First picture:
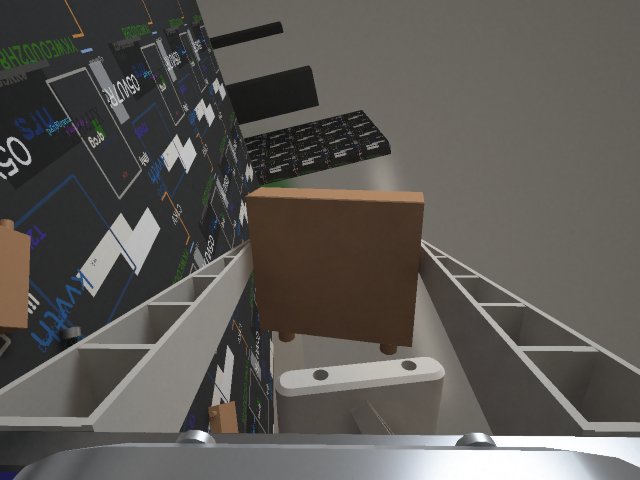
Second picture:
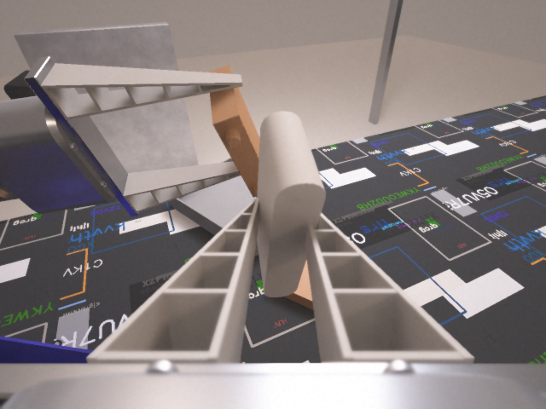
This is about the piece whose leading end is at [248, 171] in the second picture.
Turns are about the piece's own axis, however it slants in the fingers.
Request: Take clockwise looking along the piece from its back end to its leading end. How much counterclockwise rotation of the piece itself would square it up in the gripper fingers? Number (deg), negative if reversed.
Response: 11
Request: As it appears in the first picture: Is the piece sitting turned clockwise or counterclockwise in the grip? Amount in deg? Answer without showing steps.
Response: Clockwise, 11°
